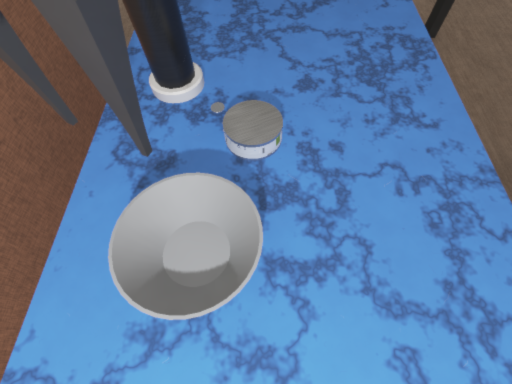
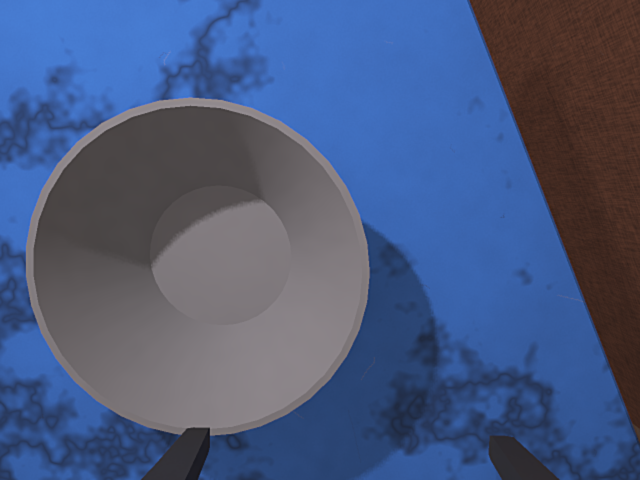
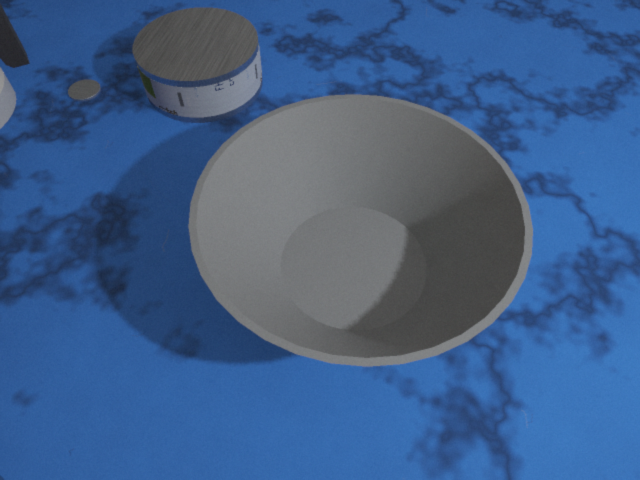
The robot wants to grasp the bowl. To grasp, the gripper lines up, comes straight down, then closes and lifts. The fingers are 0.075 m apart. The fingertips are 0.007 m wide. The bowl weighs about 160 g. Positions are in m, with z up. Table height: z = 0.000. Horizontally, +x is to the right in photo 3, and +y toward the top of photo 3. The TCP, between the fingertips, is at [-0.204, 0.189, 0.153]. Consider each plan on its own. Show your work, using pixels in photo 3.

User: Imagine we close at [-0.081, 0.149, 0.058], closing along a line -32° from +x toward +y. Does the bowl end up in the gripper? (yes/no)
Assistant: Open fingertips: [411, 251] and [586, 335]
Their height above the table: 0.058 m
Way in: clear.
Between the pads: nothing. They close 0.003 m short of it.
Answer: no

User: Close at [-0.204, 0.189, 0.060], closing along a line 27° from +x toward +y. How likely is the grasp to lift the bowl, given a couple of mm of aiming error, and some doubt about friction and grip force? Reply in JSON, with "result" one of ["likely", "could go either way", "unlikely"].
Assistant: Open fingertips: [127, 243] and [283, 184]
Their height above the table: 0.060 m
Way in: clear.
Between the pads: nothing. They close 0.004 m short of it.
Answer: {"result": "unlikely"}
